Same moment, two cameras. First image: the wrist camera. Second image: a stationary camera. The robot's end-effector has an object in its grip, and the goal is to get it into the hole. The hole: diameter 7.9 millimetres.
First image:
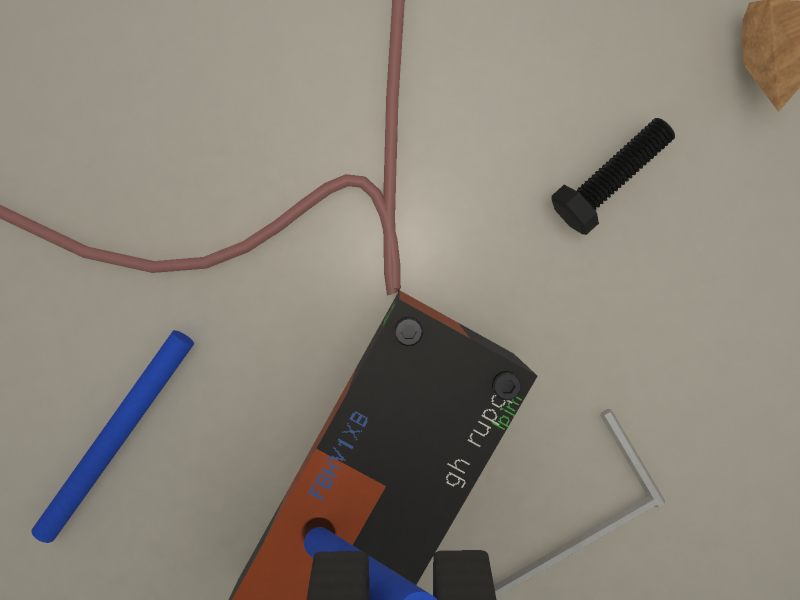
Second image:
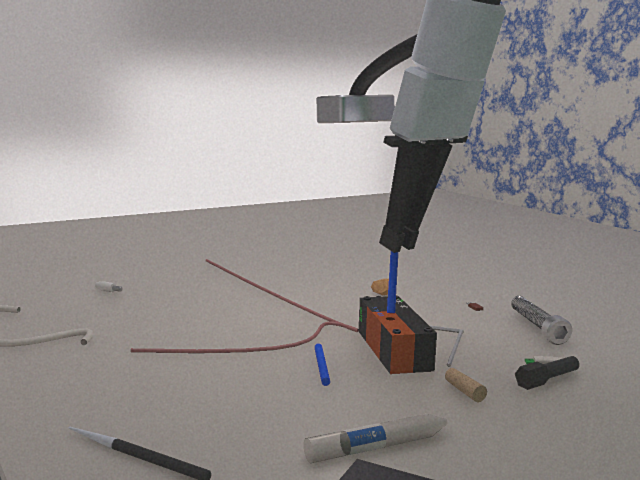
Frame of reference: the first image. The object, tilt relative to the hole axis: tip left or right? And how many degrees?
12.8 degrees left

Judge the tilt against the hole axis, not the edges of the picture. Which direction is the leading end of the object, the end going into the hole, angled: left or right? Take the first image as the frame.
left

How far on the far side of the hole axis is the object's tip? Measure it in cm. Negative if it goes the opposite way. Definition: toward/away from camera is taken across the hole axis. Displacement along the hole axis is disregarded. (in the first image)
-0.03

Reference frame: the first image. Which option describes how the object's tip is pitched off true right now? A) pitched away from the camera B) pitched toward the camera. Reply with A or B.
A

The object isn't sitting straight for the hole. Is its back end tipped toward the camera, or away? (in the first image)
Toward

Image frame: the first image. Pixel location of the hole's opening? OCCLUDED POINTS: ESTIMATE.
(318, 534)

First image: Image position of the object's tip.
(318, 542)

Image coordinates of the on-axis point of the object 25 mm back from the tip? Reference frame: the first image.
(342, 560)

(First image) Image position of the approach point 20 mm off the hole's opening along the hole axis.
(307, 575)

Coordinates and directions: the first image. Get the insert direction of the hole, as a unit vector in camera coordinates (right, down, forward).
[0.00, -0.08, 1.00]

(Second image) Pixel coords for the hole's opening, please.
(390, 318)

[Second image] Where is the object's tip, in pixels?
(391, 313)

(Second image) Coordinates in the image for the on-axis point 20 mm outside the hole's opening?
(391, 295)

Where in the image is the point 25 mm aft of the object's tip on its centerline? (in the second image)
(392, 283)

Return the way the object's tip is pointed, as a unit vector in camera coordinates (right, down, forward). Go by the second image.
[-0.08, 0.98, -0.19]

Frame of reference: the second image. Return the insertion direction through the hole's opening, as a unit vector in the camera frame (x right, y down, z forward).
[-0.03, 0.97, 0.23]

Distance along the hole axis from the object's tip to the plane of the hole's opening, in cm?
0.48 cm

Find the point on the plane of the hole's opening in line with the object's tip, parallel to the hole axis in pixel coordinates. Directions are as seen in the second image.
(390, 318)

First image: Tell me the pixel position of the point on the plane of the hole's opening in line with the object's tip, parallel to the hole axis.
(321, 533)

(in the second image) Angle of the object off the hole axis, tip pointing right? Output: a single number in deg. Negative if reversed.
-0.4

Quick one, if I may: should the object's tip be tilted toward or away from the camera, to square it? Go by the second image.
Away

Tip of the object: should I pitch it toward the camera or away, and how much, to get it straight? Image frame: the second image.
Away, 24.1°
